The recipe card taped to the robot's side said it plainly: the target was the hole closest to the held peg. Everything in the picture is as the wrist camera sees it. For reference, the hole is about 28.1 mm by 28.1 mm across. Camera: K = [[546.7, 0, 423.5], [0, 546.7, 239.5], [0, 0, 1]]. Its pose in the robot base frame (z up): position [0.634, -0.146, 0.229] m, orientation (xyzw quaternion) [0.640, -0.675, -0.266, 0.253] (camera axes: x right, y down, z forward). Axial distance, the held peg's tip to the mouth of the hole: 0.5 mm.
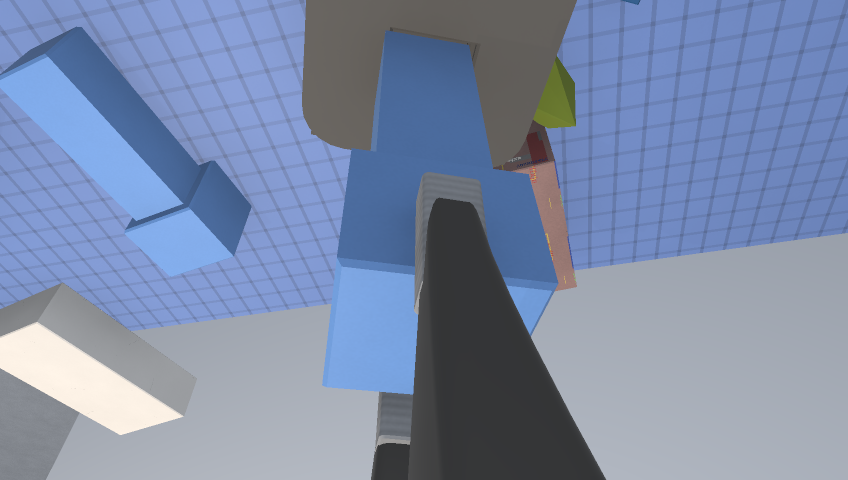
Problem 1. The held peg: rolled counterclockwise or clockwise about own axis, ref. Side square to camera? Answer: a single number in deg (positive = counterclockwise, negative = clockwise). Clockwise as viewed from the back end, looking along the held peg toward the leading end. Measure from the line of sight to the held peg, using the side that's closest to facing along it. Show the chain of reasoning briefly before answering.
Across its leading end, its midline runs from (383, 69) to (455, 81)
Square to the camera, that would run from (383, 76) to (456, 74)
So it's rolled about 12° clockwise
=> -12

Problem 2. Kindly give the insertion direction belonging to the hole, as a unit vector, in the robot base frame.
[0.00, 0.00, -1.00]

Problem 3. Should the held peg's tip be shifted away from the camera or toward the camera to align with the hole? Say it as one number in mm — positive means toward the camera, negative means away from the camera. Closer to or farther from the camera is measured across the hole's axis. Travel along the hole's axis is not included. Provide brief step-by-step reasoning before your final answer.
Leading end at (419, 75), hole at (427, 77)
Gap along the axis ≈ 0.5 mm
Pushed straight in, it lands at (419, 74)
Its miss has a component of 3.0 px toward the camera
Scale that way ≈ 2.71 px/mm
Offset = 3.0 / 2.71 = 1.1 mm
=> -1.1

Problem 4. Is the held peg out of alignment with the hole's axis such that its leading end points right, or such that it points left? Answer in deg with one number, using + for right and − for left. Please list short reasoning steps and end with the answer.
Leading end at (419, 75)
50 mm back along its center line: (422, 158)
If it were straight, that would be at (419, 159)
The difference has a component of 3.8 px right
At about 3.62 px/mm, that's 3.8 / 3.62 = 1.0 mm
Its back end leans asin(1.0 / 50) = 1° that way, so its leading end points left
=> -1

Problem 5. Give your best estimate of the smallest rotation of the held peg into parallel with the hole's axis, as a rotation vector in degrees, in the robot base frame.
[-1, 0, 0]

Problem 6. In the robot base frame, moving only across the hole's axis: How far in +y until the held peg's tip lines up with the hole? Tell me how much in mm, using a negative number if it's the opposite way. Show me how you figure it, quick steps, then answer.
Move right ≈ 2.5 mm, along [-0.05, -1.00, 0.00]
Move away from the camera ≈ 1.1 mm, along [-1.00, 0.05, 0.00]
y: 2.5 × -1.0 + 1.1 × 0.05 = -2.4 mm
=> -2.4

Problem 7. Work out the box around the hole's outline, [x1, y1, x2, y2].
[381, 30, 477, 119]

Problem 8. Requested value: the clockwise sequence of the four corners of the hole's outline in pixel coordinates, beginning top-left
(392, 30), (477, 46), (457, 119), (381, 106)

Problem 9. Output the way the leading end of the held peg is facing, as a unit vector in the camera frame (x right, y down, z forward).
[-0.02, -0.68, 0.73]

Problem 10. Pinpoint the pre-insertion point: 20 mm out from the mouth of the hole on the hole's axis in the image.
(427, 107)
